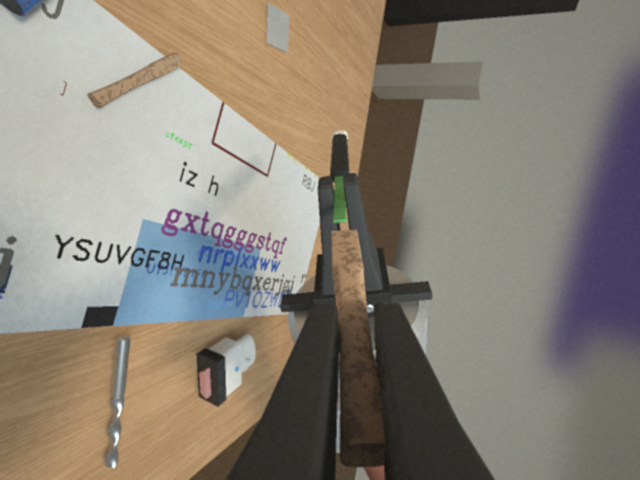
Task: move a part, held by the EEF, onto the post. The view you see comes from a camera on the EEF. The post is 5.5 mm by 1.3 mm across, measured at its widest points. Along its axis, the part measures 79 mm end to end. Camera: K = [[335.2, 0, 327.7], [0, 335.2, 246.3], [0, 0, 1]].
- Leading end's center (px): [344, 236]
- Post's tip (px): [339, 221]
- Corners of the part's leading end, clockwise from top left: [330, 230], [356, 229], [357, 241], [331, 243]
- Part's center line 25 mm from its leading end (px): [348, 275]
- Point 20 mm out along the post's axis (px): [339, 247]
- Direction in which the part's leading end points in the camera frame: [-0.01, -0.53, 0.85]
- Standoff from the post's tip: 12.5 mm
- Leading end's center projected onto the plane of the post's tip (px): [343, 221]
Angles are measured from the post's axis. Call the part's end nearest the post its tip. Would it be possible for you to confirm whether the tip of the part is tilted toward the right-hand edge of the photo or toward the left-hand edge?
It is tilted toward the left-hand edge.
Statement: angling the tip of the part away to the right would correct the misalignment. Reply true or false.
true
